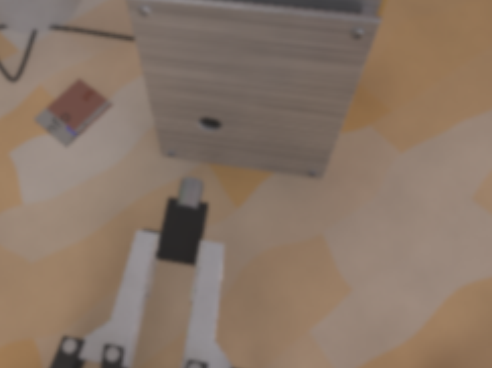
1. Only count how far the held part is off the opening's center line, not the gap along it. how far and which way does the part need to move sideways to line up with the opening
2.1 mm right

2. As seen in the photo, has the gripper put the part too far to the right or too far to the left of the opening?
It has put it too far to the left.
